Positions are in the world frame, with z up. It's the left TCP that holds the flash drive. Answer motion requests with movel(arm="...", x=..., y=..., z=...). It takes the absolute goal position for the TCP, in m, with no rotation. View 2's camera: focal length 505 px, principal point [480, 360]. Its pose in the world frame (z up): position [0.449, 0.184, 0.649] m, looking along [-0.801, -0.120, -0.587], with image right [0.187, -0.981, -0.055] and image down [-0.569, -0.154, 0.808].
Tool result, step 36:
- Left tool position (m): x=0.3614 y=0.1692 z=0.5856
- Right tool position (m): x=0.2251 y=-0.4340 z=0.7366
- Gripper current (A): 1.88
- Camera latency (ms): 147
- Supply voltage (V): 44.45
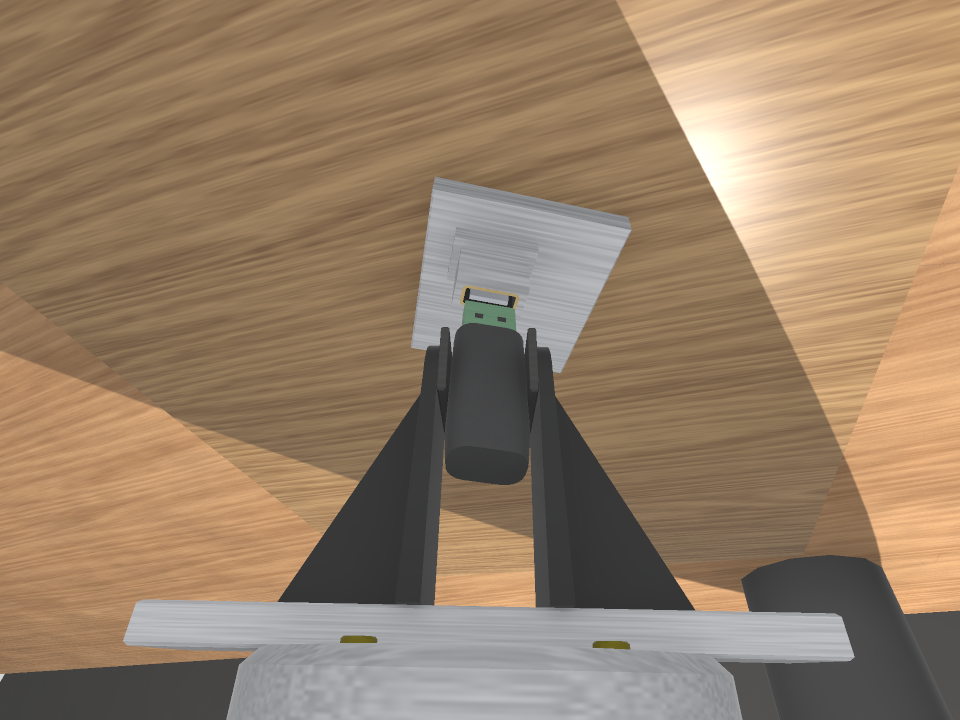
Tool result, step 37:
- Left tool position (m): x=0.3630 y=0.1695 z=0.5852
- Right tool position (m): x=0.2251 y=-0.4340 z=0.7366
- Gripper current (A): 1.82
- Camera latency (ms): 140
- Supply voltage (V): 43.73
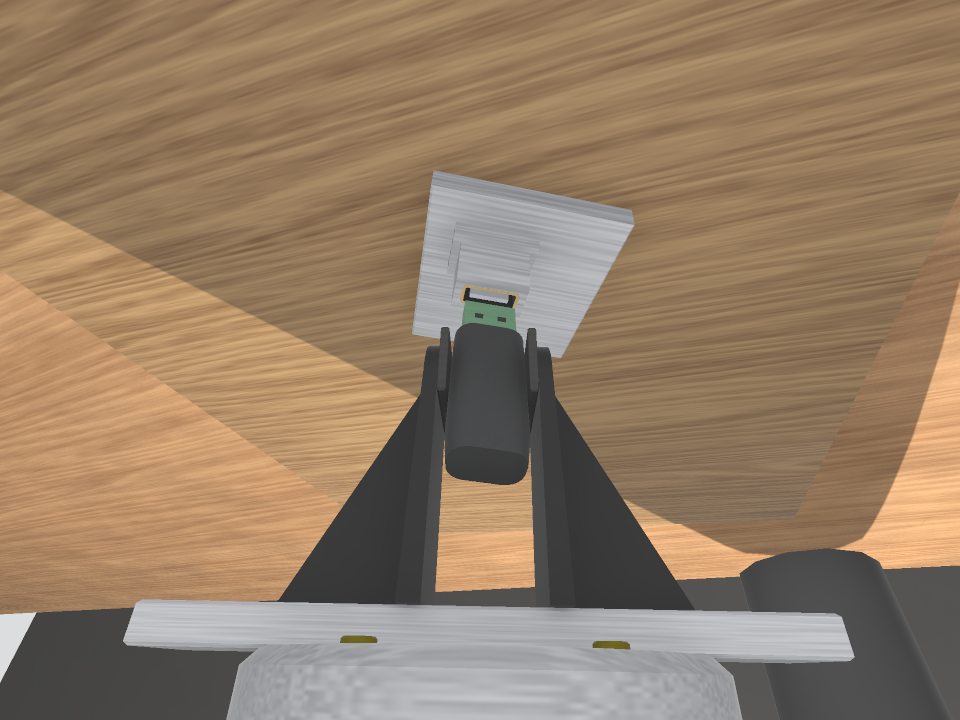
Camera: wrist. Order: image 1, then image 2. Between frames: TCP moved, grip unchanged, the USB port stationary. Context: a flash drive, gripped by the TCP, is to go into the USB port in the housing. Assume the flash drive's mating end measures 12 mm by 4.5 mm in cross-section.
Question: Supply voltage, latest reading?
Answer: 43.73 V
